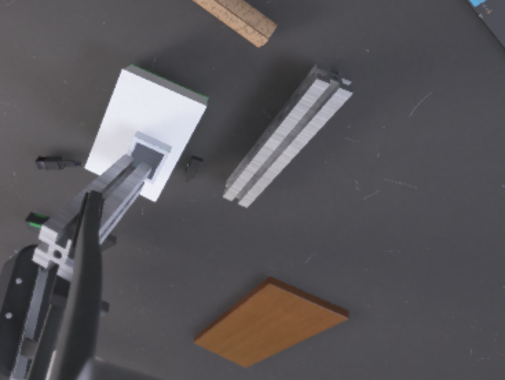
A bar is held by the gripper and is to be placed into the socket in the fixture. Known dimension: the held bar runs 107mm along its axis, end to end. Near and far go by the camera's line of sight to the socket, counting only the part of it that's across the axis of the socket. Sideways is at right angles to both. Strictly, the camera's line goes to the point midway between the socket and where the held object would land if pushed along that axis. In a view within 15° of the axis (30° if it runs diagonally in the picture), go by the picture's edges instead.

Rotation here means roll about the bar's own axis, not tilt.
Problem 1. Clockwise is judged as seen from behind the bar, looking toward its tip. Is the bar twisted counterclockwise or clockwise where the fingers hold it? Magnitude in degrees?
counterclockwise, 3 degrees

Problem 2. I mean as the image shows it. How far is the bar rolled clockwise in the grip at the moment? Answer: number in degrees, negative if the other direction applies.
-3
